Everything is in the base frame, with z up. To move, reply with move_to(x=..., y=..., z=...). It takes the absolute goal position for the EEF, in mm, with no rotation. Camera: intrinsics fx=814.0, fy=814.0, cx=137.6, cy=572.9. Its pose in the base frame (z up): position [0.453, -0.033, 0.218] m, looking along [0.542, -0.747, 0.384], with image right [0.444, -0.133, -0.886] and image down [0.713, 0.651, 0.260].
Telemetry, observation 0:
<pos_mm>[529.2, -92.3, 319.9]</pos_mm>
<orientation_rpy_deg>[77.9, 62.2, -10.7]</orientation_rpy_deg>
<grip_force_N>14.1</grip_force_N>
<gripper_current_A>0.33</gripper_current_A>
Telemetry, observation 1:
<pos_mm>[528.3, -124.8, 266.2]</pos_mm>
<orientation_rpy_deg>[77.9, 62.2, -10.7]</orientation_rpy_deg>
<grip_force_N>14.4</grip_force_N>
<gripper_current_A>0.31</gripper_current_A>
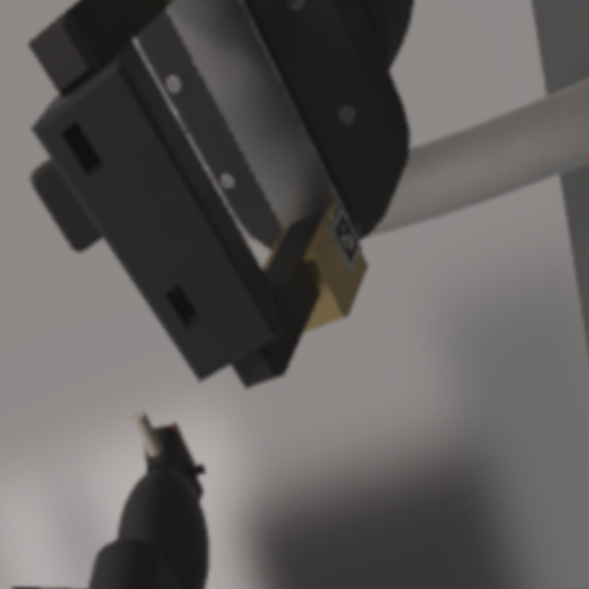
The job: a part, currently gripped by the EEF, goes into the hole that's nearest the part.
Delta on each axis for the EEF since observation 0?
[-0.9, -32.5, -53.7]
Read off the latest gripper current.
0.31 A
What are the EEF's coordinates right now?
[528.3, -124.8, 266.2]
